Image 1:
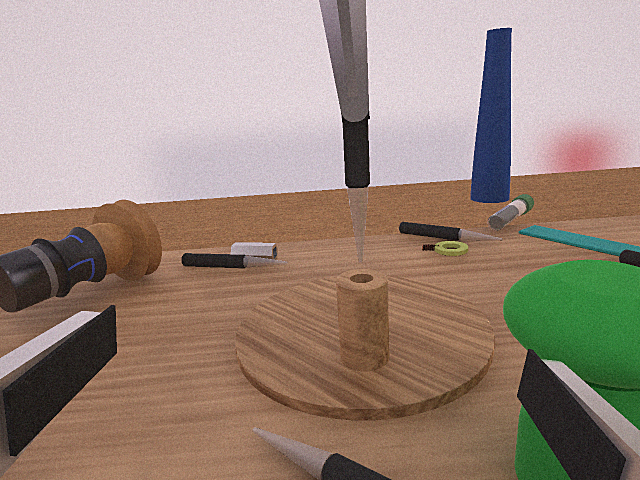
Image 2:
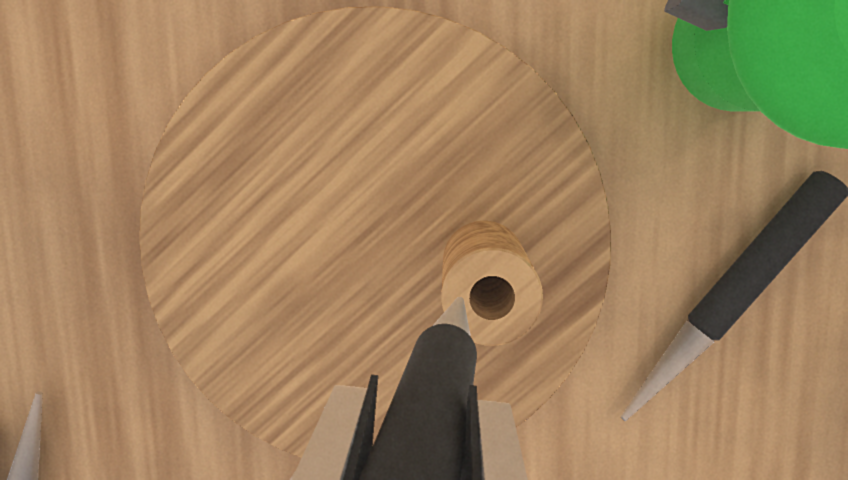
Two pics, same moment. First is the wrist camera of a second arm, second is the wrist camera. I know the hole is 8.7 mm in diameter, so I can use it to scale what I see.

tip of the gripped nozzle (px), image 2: (459, 300)

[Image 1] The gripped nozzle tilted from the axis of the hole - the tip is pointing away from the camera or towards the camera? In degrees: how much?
towards, 5 degrees
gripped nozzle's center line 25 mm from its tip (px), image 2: (448, 343)
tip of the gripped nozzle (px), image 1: (360, 262)

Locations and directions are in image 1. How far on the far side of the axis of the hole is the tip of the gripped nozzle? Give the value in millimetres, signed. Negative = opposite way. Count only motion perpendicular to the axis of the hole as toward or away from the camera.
+6.2

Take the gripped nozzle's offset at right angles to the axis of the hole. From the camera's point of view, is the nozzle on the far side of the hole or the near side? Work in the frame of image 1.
The far side
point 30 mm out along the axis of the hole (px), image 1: (358, 199)
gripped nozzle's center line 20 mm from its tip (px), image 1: (358, 210)
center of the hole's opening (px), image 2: (492, 298)
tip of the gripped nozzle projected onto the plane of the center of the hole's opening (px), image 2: (459, 295)
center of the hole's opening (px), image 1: (361, 278)
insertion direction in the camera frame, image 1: [0.07, 0.95, 0.31]
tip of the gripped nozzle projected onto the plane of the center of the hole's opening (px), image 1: (361, 271)
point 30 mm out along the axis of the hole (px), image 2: (504, 351)

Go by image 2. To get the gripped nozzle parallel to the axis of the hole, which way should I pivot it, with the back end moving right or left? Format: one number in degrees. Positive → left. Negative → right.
-5

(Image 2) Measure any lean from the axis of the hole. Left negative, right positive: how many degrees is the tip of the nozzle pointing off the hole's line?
5°
